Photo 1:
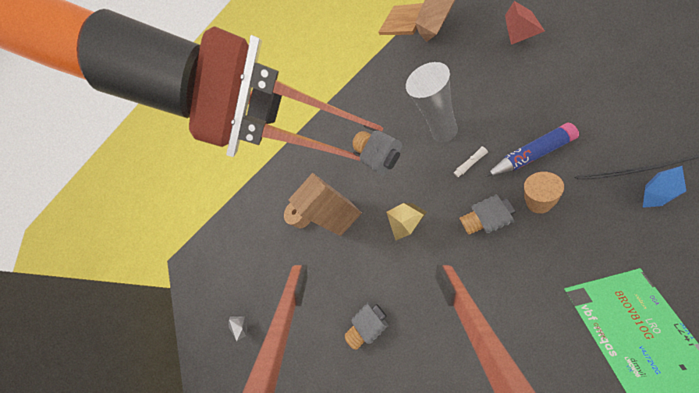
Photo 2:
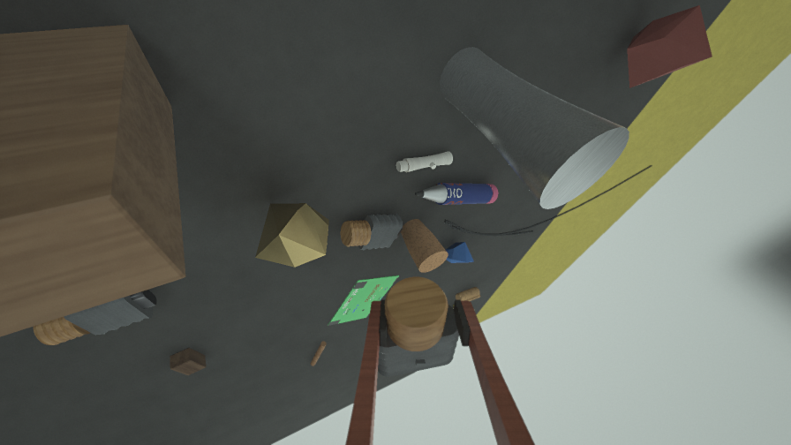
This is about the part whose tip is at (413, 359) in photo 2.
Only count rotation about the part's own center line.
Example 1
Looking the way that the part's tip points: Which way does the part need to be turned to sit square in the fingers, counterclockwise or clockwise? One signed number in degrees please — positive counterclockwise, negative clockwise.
-11

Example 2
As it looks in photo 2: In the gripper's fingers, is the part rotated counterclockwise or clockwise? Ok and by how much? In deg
counterclockwise, 11°

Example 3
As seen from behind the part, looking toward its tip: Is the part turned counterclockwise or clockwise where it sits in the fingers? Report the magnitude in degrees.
counterclockwise, 11°

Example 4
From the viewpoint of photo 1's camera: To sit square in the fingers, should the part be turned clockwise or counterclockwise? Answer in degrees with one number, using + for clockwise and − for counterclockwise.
-11
